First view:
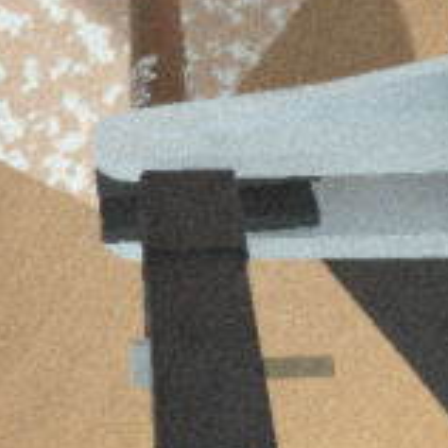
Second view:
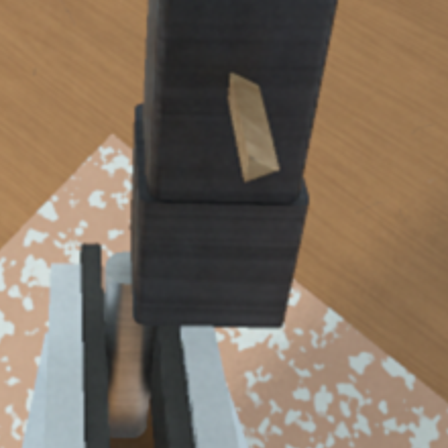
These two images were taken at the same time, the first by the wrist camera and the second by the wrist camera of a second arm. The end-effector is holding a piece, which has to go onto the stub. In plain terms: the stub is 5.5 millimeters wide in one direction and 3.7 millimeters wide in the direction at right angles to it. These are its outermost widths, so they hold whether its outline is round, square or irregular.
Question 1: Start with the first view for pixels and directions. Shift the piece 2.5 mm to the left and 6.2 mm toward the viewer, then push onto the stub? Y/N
No. That move goes the wrong way. Twist the piece 2° anticlockwise, as seen from its rear end. Move the piece 2.5 mm to the left and 6.2 mm away from the viewer. Then slide it straight on.
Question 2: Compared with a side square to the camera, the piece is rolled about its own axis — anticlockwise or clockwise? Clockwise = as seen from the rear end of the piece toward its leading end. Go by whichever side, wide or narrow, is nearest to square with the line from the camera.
Clockwise
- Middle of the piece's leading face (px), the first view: (186, 212)
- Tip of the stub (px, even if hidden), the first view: (169, 243)
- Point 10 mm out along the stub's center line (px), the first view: (172, 292)
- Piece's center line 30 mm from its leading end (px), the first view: (205, 383)
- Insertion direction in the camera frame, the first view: [-0.02, -0.56, 0.83]
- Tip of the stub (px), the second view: (133, 267)
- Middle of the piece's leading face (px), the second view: (202, 273)
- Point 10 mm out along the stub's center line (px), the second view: (138, 196)
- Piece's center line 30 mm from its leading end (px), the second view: (231, 15)
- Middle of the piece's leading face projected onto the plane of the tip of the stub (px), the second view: (200, 288)
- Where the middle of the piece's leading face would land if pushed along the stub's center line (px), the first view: (186, 202)
